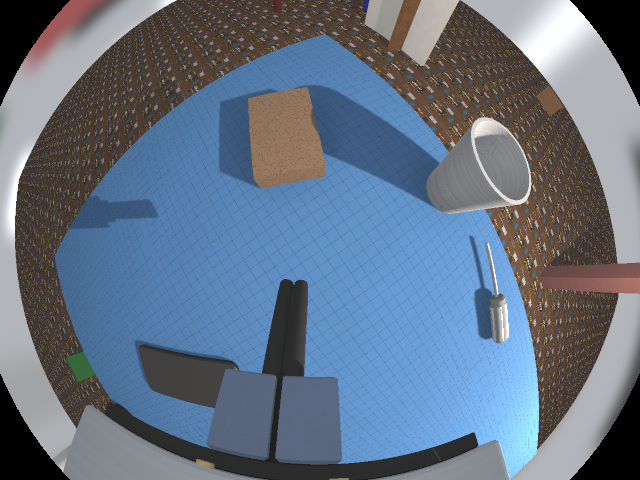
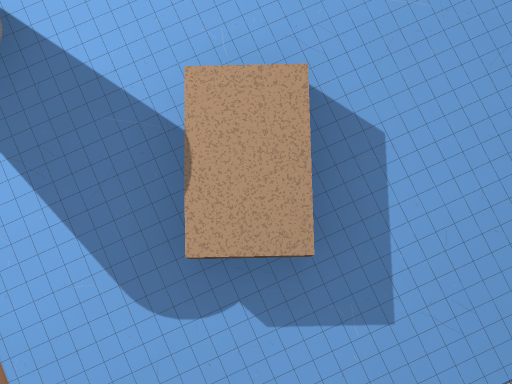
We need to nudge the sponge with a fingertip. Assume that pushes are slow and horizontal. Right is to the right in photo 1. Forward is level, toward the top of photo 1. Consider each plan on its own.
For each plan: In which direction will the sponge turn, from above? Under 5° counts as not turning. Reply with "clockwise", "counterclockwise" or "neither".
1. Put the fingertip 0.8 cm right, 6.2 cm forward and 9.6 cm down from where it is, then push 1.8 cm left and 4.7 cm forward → neither
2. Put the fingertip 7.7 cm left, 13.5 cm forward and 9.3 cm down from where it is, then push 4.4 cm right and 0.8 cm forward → neither
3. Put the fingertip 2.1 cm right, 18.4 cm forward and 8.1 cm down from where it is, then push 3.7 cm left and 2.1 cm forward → counterclockwise
